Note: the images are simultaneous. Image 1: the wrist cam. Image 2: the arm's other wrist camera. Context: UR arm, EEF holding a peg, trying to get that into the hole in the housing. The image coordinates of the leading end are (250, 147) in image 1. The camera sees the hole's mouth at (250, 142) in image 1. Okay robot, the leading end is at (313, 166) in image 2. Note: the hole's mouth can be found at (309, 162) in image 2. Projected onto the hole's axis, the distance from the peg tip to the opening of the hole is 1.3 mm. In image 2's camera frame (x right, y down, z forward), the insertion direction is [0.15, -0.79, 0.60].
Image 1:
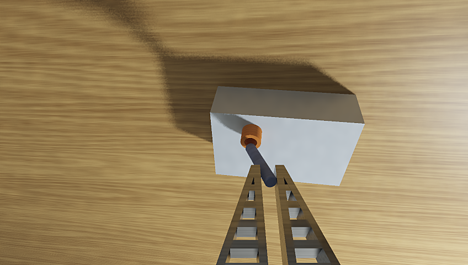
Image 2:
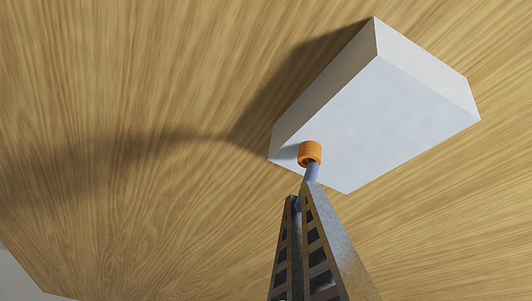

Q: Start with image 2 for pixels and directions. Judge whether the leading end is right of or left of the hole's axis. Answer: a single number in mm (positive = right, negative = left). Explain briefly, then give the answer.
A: Leading end at (313, 166), hole at (309, 162)
Gap along the axis ≈ 1.3 mm
Pushed straight in, it lands at (313, 164)
Its miss has a component of 4.8 px right
Scale that way ≈ 2.12 px/mm
Offset = 4.8 / 2.12 = 2.3 mm
Answer: 2.3
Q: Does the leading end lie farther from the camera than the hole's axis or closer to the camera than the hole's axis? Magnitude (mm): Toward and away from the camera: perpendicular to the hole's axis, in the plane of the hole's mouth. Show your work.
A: Image 2: leading end at (313, 166), hole at (309, 162)
Image 1: leading end at (250, 147), hole at (250, 142)
Let g be the gap along the axis, d the offset away from image 2's camera, and s the offset to the right in image 2
s ≈ 2.3 mm
In image 2 it looks 1.9 mm out along the axis: 0.82 g + 0.58 d - 0.01 s = 1.9
In image 1 it looks 0.1 mm across the axis (right is positive): -0.81 d + 0.58 s = 0.1
Solving: g = 1.3 mm, d = 1.5 mm
Answer: 1.5 mm farther
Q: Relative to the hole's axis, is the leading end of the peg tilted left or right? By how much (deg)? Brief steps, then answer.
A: Leading end at (313, 166)
10 mm back along its center line: (310, 176)
If it were straight, that would be at (312, 184)
The difference has a component of 2.3 px left
At about 2.24 px/mm, that's 2.3 / 2.24 = 1.0 mm
Its back end leans asin(1.0 / 10) = 6° that way, so its leading end points right
Answer: 6° right
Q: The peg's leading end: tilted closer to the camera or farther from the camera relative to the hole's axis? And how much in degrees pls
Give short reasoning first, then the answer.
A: If it were straight, the peg would be seen about 55° from end-on
It's seen about 28° from end-on
Its back end leans 55 - 28 = 27° closer to the camera, so its leading end points farther from the camera
Answer: 27° farther
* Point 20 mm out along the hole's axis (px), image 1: (247, 171)
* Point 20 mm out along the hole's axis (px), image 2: (305, 199)
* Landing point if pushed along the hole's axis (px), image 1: (250, 146)
